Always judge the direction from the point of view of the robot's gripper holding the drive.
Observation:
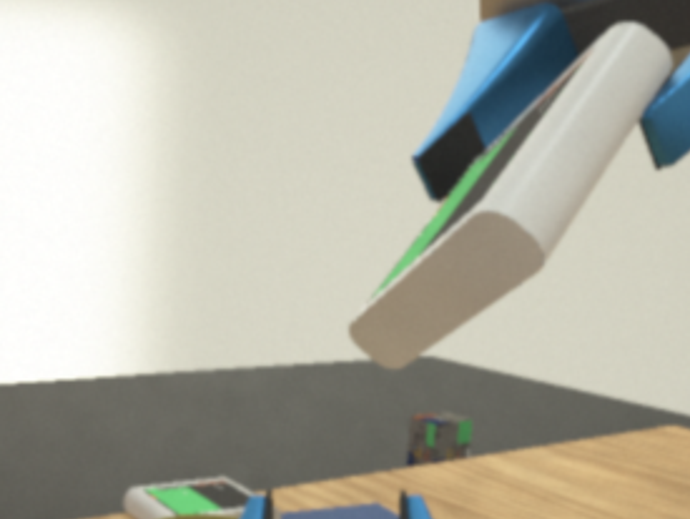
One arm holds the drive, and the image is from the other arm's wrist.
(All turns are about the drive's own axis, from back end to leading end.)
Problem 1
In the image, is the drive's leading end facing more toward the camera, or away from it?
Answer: toward
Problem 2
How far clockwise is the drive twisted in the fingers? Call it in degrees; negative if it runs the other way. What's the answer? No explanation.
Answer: +26
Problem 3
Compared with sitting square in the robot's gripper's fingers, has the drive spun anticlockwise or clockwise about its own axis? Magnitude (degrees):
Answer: clockwise, 26 degrees
